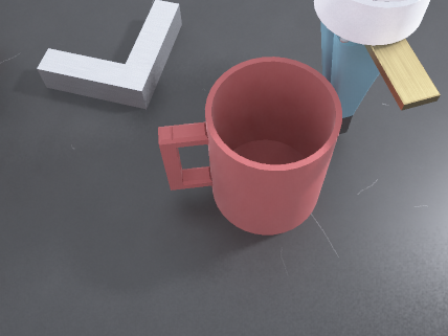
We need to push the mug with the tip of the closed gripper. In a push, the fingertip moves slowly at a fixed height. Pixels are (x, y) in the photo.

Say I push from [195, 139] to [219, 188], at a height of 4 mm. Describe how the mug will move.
It slides, and turns counterclockwise by about 30° (seen from above).
